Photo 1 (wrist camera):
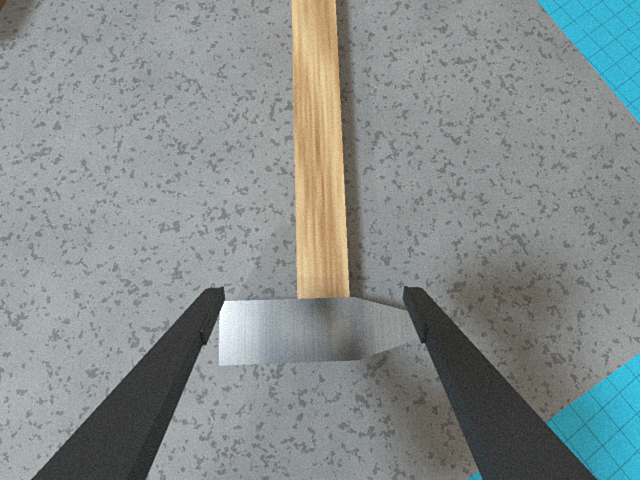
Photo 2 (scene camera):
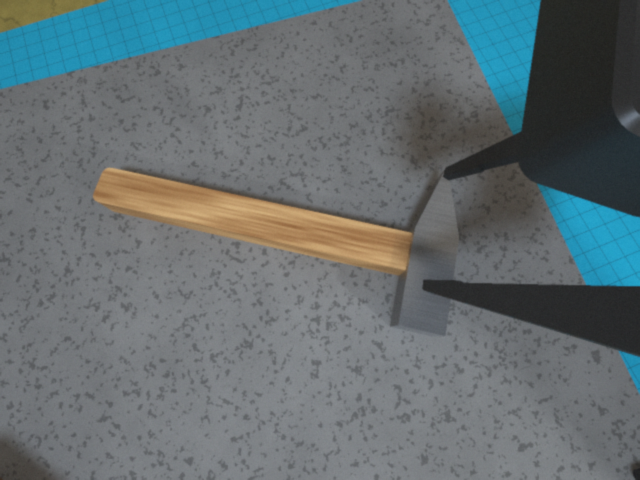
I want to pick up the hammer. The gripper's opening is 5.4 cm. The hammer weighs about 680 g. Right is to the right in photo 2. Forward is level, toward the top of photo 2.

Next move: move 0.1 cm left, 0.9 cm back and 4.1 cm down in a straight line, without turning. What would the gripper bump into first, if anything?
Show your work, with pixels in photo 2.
Path of the gripper's tip: (436, 228) to (414, 262)
Height above the table: 9.0 cm to 4.9 cm
Nothing is in the way.
Answer: Nothing
